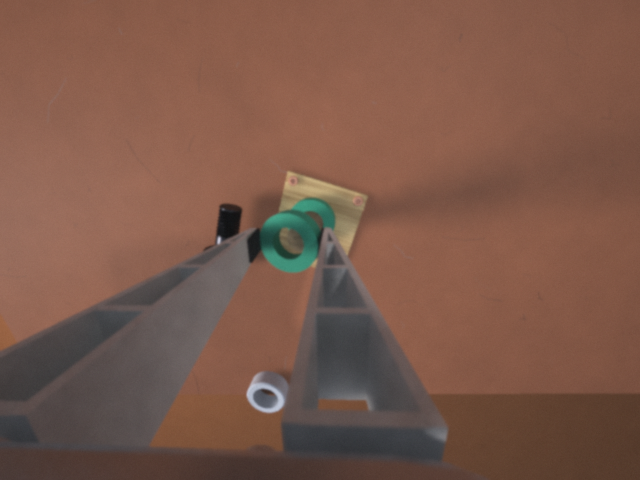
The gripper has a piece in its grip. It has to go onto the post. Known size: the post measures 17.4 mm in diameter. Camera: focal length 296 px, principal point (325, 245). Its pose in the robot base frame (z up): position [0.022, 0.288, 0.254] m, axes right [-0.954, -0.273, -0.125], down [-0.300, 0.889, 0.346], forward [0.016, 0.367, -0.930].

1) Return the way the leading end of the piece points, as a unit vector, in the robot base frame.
[-0.15, -0.03, -0.99]
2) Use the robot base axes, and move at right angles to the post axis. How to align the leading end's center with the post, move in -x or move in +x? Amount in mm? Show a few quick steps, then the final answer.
Move right ≈ 1.8 mm, along [-0.96, -0.28, 0.00]
Move down in the image ≈ 3.1 mm, along [-0.28, 0.96, 0.00]
x: 1.8 × -0.96 + 3.1 × -0.28 = -2.6 mm
So: -x, 2.6 mm
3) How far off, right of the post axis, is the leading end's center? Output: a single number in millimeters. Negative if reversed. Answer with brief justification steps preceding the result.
Leading end at (294, 238), post at (301, 238)
Gap along the axis ≈ 9.7 mm
Pushed straight on, it lands at (298, 233)
Its miss has a component of 3.0 px left
Scale that way ≈ 1.65 px/mm
Offset = 3.0 / 1.65 = 1.8 mm
So: -1.8
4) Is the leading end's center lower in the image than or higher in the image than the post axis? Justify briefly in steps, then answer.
Leading end at (294, 238), post at (301, 238)
Gap along the axis ≈ 9.7 mm
Pushed straight on, it lands at (298, 233)
Its miss has a component of 5.0 px up in the image
Scale that way ≈ 1.59 px/mm
Offset = 5.0 / 1.59 = 3.1 mm
So: Higher
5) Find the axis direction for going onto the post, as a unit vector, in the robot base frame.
[0.00, 0.00, -1.00]
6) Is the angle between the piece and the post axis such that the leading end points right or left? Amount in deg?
Right, 9°
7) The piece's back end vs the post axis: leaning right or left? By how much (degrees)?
Left, 9°
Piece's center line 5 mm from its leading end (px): (291, 241)
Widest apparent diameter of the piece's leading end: 60 px
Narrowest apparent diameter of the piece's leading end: 52 px
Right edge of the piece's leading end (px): (322, 241)
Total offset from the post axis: 3.6 mm
